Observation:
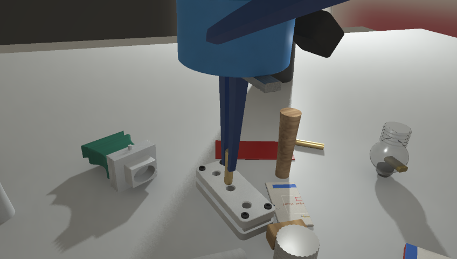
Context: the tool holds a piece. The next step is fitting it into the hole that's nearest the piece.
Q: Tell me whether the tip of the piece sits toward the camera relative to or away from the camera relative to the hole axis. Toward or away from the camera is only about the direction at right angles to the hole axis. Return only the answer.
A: Away

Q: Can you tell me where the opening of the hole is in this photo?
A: (230, 187)

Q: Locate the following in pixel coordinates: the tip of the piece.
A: (228, 184)

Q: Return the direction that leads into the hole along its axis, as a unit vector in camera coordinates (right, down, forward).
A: [-0.05, 0.88, 0.47]

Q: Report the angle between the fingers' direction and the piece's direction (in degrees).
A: 0°

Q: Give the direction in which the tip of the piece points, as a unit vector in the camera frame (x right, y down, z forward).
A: [-0.05, 0.88, 0.47]

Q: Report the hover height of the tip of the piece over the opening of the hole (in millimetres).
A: 0.8 mm

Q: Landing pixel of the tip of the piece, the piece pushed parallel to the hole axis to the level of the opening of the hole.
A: (228, 185)

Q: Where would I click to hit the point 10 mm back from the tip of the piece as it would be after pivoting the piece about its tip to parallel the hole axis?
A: (228, 174)

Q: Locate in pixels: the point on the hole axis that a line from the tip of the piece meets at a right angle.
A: (230, 187)

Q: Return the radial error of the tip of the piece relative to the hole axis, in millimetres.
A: 4.1 mm
